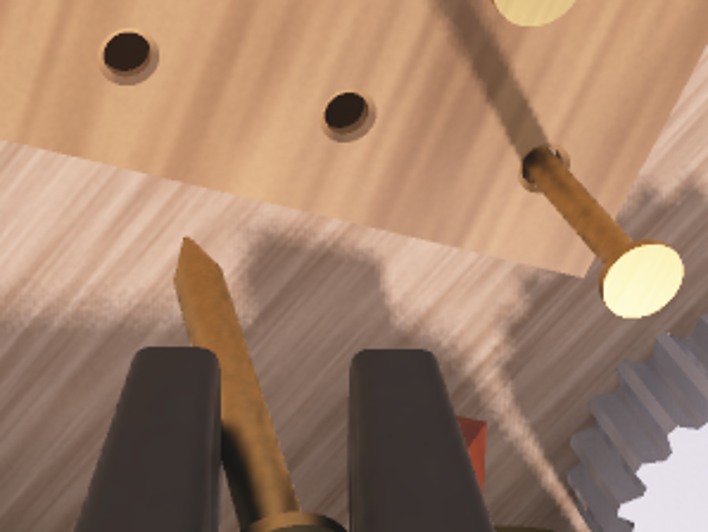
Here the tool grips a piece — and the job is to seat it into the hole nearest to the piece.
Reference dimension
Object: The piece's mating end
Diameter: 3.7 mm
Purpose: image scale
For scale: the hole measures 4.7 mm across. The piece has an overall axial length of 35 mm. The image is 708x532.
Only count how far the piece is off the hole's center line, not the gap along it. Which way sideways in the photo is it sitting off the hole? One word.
left

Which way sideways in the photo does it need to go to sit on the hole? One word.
right

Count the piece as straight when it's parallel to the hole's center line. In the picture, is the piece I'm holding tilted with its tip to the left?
No

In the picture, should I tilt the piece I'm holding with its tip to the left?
Yes

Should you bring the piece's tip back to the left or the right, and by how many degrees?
The left, 2°

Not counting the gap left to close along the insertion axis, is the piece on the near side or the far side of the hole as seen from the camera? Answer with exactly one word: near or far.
far

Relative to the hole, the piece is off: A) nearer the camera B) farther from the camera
B

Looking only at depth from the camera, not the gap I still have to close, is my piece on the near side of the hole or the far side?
It's on the far side.
